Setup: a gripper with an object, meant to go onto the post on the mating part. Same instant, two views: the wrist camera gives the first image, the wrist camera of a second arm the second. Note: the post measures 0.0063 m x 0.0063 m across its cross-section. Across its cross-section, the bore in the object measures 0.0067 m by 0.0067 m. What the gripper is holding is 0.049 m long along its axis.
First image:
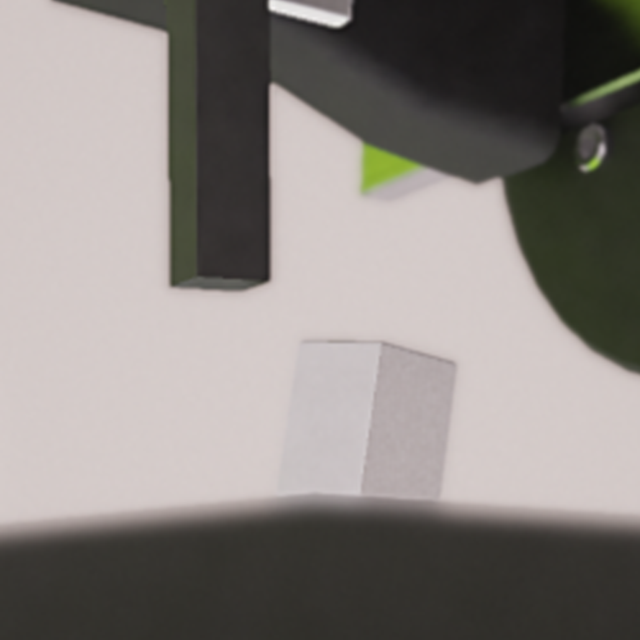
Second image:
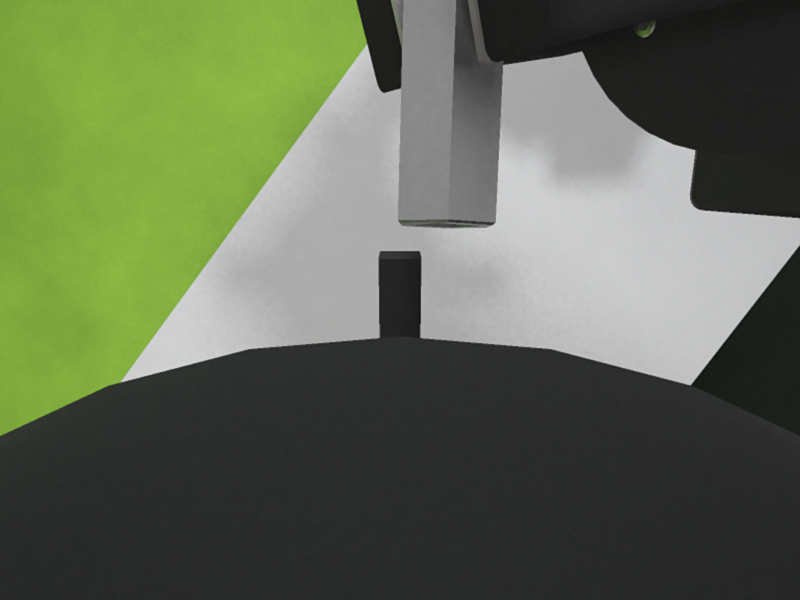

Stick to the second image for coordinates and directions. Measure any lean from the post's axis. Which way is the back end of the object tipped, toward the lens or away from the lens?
Away from the lens
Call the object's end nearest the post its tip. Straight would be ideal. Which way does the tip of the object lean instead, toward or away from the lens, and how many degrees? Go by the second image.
Toward the lens, 11°
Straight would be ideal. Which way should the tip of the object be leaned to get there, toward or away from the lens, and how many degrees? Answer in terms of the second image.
Away from the lens, 11°
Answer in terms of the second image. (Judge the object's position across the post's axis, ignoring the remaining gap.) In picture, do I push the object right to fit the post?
No
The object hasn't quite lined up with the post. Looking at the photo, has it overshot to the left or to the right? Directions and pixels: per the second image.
It has overshot to the right.
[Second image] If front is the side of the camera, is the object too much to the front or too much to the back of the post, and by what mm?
Too much to the front, 10 mm.
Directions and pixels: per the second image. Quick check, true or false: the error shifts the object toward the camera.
True
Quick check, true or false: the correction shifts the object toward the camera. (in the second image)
False
